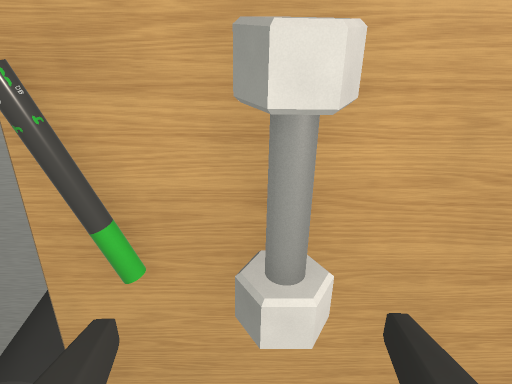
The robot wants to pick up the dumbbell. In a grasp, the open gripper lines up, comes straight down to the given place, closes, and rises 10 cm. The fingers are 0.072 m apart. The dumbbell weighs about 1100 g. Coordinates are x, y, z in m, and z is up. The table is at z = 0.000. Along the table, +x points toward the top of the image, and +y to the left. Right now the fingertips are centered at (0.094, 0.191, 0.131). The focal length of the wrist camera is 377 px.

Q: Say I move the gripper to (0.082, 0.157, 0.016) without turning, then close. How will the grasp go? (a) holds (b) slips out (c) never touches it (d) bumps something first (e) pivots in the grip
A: a
